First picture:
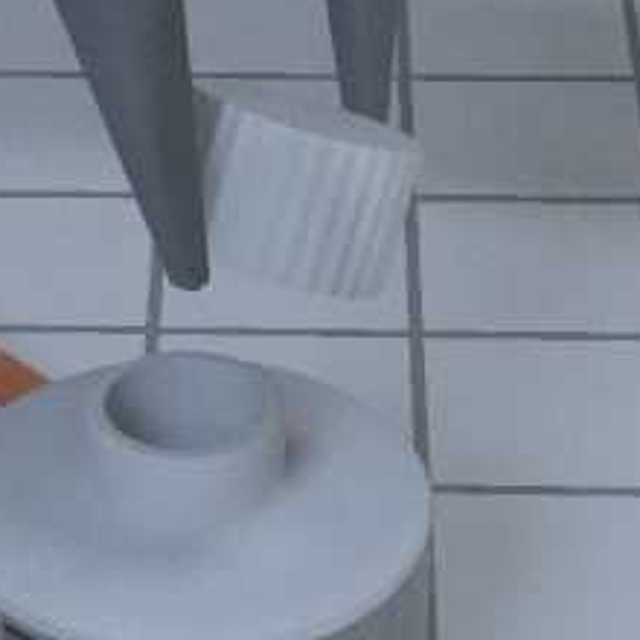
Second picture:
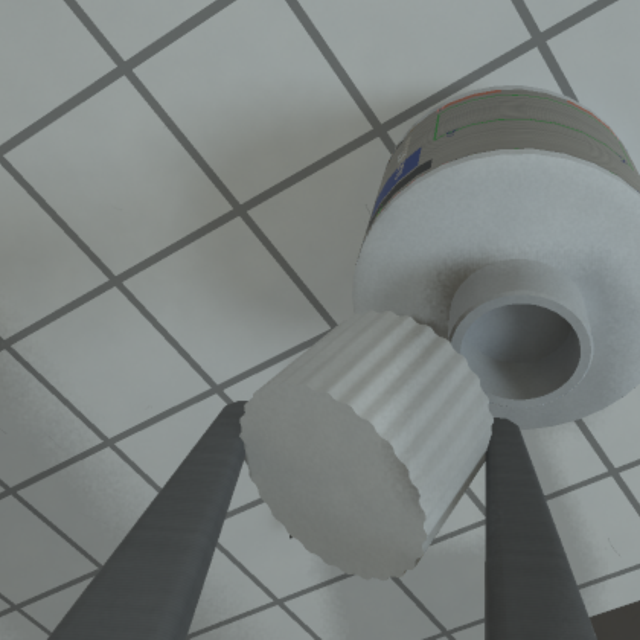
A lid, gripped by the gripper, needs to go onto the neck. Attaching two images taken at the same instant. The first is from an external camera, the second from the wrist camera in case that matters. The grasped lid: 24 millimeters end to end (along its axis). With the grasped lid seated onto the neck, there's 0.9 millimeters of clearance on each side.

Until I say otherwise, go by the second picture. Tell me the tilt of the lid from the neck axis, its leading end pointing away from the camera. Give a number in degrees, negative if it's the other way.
2.9
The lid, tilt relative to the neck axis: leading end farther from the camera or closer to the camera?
farther
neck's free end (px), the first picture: [185, 403]
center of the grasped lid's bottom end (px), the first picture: [264, 258]
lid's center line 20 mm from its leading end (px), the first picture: [300, 140]
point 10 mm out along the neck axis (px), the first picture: [184, 350]
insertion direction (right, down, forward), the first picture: [0.03, 0.85, 0.53]
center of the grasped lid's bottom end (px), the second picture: [404, 398]
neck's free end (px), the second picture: [520, 353]
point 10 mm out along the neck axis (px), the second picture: [523, 385]
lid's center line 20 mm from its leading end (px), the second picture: [342, 466]
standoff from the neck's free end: 14.5 mm
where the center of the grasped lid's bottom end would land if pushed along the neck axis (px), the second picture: [411, 351]
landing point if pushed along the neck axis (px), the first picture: [263, 334]
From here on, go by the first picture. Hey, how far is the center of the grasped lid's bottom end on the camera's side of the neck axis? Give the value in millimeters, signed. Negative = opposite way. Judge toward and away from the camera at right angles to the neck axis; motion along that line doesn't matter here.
-19.9
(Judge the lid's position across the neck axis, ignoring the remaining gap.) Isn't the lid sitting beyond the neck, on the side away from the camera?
Yes
